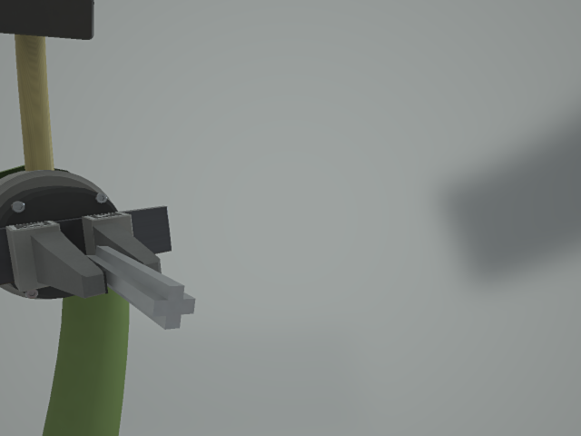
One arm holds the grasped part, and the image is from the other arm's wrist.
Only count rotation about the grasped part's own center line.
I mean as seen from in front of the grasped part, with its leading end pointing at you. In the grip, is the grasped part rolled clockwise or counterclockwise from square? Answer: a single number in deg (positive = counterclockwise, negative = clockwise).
-12
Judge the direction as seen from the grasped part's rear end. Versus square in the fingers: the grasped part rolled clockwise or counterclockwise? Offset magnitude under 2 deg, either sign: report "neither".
Counterclockwise
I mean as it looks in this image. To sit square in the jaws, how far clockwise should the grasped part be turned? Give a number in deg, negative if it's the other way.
-12
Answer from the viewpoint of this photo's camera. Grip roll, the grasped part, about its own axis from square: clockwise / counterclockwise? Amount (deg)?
12 deg clockwise
